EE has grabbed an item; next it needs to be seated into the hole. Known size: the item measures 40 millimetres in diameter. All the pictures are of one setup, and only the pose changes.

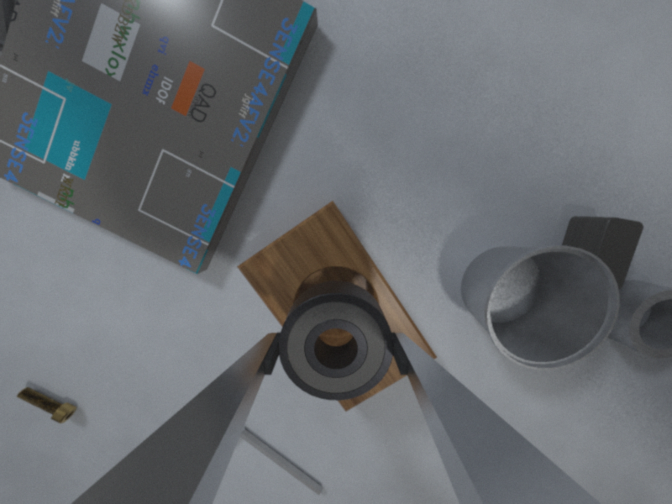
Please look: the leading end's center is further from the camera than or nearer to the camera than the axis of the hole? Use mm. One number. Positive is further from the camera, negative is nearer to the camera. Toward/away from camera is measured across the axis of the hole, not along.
0

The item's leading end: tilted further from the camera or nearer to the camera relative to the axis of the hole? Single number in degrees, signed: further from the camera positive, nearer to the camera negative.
0

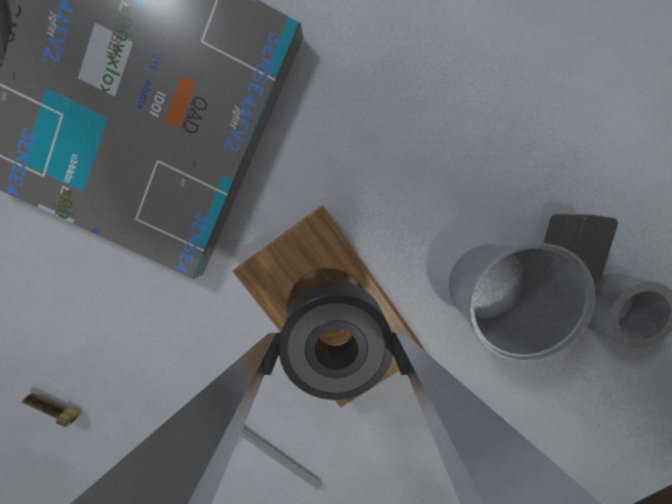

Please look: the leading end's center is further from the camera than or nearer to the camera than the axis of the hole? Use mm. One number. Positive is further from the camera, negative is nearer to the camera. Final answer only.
-2

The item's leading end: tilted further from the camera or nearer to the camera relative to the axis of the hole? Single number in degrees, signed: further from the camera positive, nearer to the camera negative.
-1

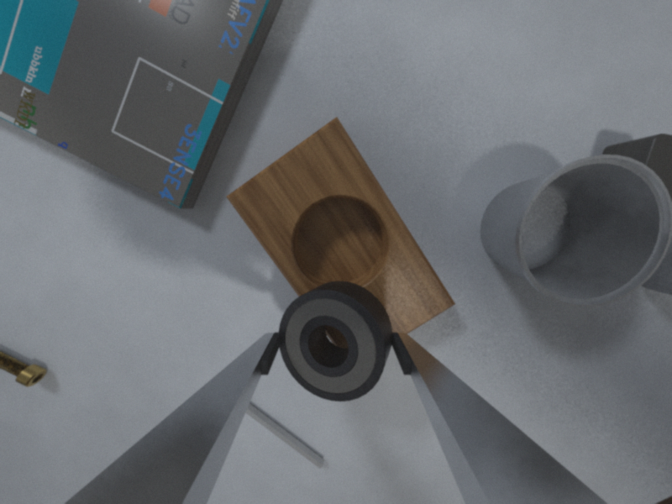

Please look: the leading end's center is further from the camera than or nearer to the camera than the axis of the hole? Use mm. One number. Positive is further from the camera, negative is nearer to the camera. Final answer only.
33

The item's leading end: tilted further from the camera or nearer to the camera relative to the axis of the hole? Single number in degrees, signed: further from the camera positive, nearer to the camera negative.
5

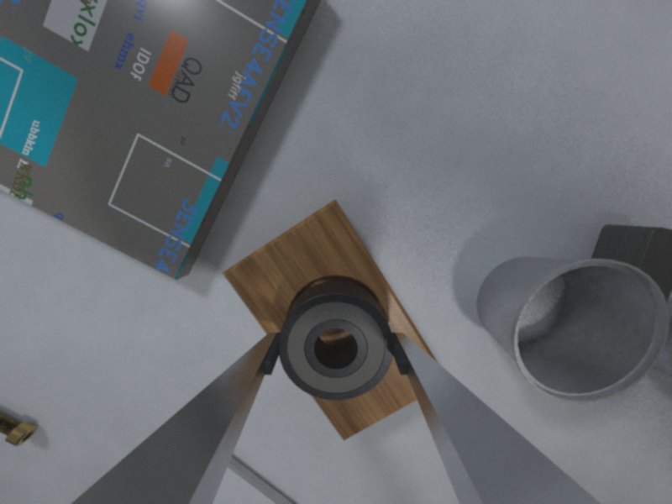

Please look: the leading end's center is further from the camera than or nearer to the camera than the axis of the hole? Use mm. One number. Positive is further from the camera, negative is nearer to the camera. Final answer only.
0

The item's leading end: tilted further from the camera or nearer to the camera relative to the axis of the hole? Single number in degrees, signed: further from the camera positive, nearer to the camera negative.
0

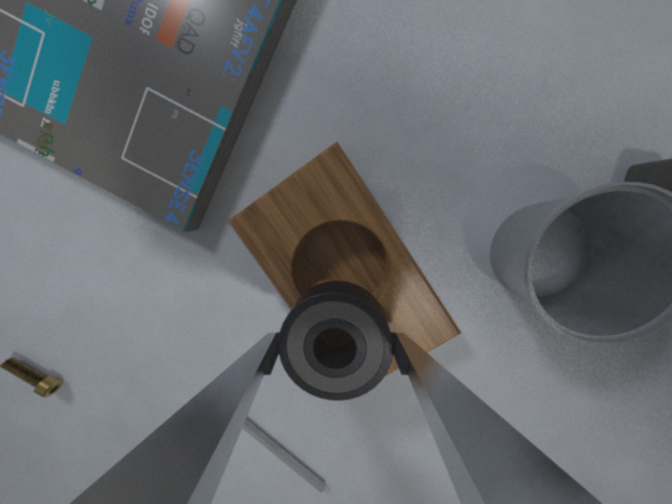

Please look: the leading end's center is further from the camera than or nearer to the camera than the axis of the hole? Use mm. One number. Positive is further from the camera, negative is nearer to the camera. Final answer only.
23

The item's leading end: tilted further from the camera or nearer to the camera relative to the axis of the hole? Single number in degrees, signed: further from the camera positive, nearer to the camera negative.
0

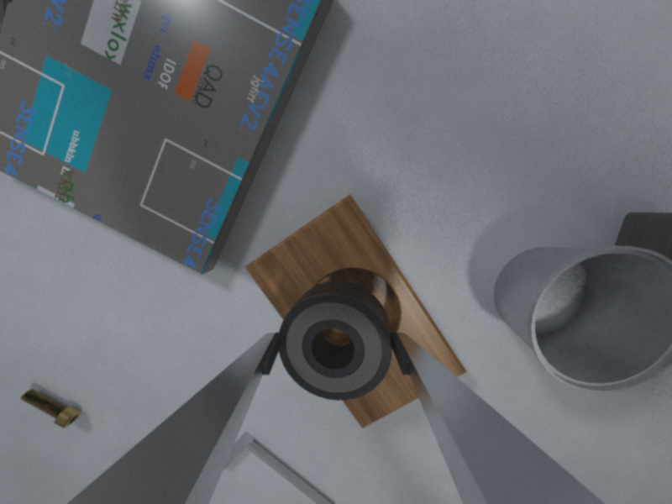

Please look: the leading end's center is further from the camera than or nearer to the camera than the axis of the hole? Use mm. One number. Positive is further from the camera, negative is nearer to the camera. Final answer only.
2

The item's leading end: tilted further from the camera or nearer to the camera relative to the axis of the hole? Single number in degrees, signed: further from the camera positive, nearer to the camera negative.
-1

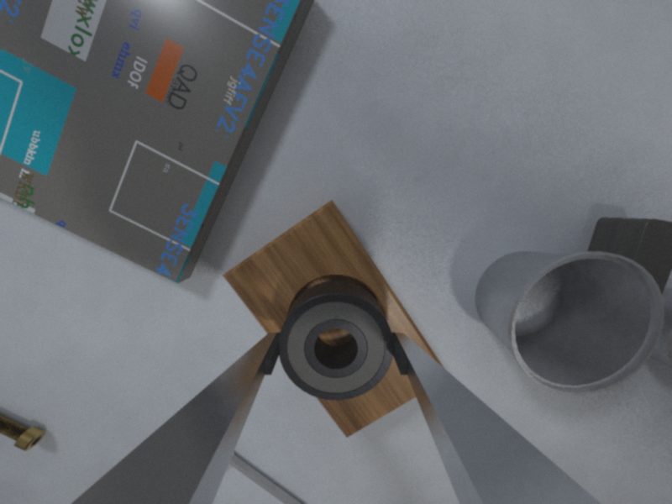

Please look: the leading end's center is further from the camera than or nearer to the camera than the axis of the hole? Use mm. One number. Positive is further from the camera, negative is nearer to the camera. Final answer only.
0

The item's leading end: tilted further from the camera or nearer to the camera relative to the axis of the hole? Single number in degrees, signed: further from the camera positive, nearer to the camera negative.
0

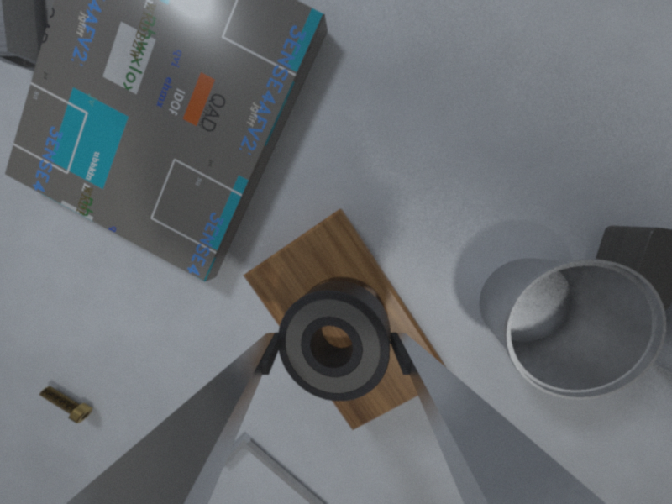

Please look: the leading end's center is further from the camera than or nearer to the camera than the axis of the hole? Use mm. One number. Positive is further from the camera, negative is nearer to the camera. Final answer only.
-3

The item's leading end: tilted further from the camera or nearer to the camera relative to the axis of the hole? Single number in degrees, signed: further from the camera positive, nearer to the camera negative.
1
